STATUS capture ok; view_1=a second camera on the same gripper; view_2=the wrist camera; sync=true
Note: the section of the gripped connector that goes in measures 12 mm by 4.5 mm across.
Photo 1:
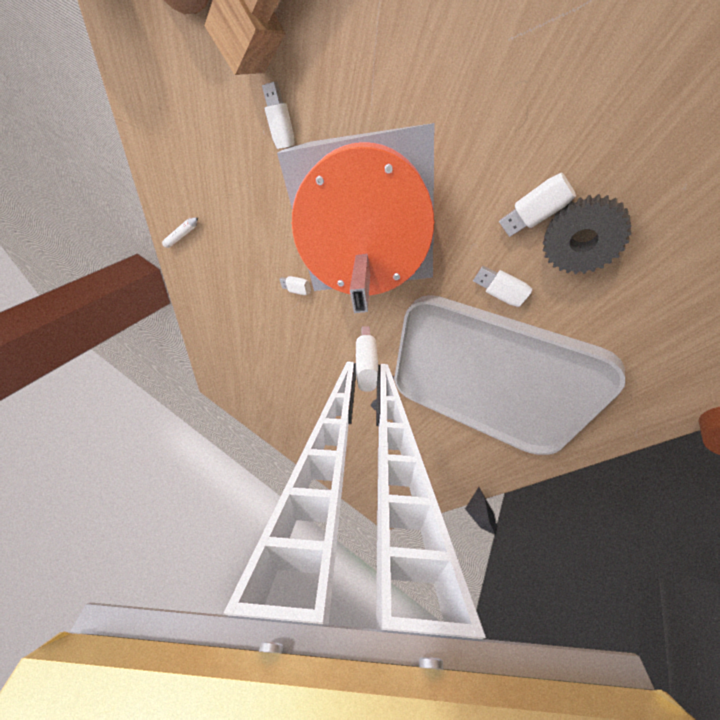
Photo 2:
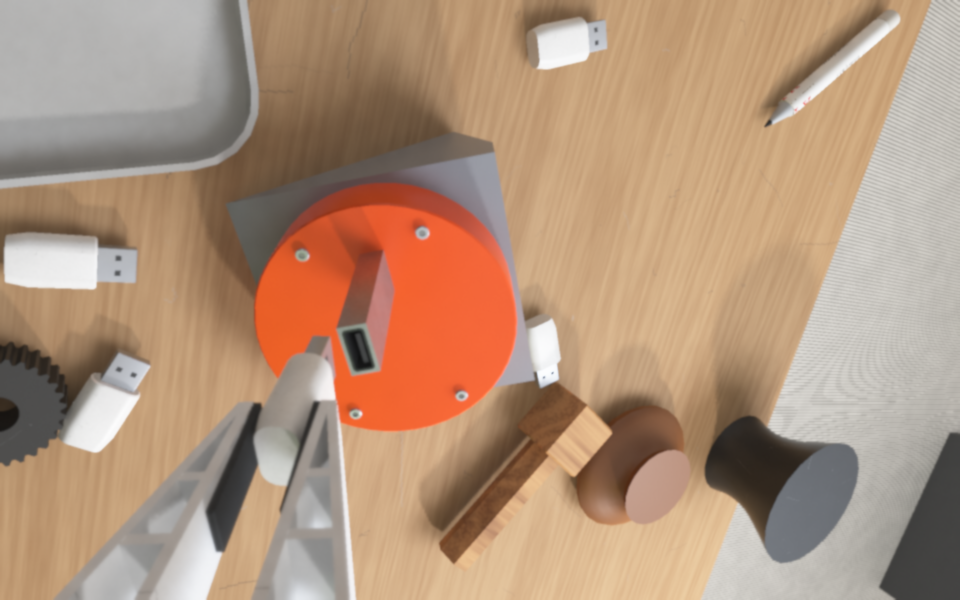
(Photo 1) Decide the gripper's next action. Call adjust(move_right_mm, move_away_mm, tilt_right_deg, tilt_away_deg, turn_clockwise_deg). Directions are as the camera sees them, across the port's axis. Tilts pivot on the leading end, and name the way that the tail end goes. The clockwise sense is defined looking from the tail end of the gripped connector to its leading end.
adjust(-5.6, -10.2, -4, 1, -10)
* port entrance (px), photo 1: [358, 301]
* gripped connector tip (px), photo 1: [365, 334]
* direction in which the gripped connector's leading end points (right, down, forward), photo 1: [0.00, -0.65, 0.76]
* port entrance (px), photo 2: [358, 350]
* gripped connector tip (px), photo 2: [324, 356]
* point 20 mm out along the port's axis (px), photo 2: [348, 391]
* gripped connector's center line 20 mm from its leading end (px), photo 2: [302, 404]
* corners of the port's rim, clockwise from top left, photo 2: [344, 333], [361, 329], [372, 366], [355, 369]
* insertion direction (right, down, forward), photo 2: [-0.04, -0.46, 0.89]
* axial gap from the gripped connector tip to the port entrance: 19.4 mm
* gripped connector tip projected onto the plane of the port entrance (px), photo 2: [336, 318]
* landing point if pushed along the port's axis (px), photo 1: [366, 316]

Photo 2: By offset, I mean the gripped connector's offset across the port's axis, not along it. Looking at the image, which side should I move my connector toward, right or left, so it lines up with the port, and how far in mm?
Right, 8.2 mm

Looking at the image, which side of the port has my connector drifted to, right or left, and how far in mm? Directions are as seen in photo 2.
Left, 8.2 mm
